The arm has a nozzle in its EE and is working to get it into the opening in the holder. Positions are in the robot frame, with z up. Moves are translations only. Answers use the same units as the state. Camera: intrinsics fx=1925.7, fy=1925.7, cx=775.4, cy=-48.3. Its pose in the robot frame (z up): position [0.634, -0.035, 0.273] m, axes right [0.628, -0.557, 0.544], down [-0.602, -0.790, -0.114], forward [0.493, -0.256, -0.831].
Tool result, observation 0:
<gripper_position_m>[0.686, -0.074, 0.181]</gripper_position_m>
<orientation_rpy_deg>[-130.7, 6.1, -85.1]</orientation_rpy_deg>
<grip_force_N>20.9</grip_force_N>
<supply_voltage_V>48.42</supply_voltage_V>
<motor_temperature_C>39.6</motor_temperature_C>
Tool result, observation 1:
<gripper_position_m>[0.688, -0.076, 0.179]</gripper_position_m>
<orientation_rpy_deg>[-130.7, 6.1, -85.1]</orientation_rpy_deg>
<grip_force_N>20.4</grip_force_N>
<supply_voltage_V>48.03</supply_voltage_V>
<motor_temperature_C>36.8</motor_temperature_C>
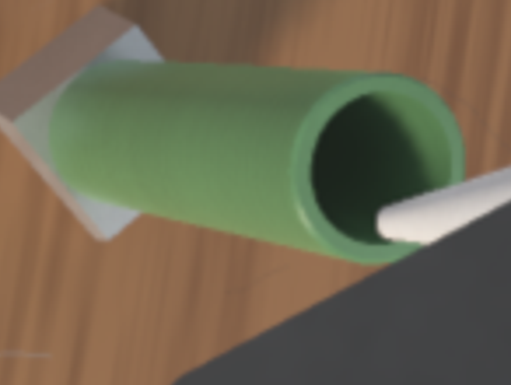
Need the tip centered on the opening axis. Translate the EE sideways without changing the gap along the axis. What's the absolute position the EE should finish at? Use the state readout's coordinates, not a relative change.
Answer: [0.697, -0.080, 0.179]
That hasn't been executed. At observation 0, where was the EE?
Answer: [0.686, -0.074, 0.181]
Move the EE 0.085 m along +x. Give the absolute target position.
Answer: [0.773, -0.076, 0.179]
